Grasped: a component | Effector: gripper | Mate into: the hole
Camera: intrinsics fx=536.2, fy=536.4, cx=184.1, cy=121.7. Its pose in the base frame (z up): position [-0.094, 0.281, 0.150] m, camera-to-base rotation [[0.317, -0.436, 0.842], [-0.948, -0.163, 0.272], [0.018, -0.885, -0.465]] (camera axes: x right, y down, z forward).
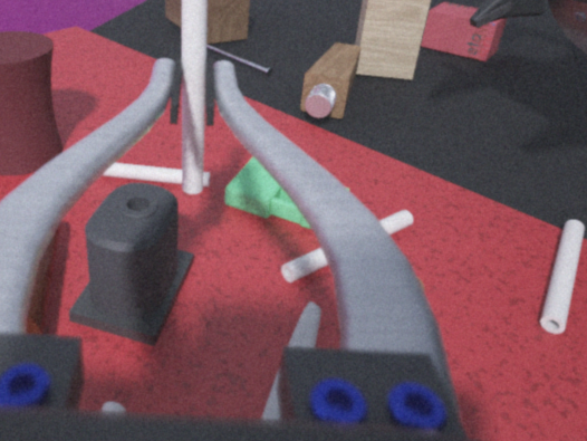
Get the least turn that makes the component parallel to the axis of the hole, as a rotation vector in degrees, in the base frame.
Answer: [0, 2, 0]

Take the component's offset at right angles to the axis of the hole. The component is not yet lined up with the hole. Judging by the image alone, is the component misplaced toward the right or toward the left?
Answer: Toward the right

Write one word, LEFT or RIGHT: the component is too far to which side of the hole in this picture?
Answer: RIGHT

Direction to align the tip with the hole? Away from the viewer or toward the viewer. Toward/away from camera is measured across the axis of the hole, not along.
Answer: away

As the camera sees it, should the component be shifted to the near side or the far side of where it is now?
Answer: the far side

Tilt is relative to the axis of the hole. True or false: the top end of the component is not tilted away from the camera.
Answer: True

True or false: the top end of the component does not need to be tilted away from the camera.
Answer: False

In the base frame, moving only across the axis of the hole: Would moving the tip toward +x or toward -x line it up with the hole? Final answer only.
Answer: -x

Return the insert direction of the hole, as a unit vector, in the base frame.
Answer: [0.00, 0.00, -1.00]
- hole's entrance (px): (138, 204)
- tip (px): (192, 187)
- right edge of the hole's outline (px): (149, 203)
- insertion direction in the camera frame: [-0.02, 0.88, 0.47]
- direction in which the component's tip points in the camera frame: [0.00, 0.87, 0.50]
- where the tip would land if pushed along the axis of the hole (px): (191, 212)
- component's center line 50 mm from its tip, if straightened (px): (197, 42)
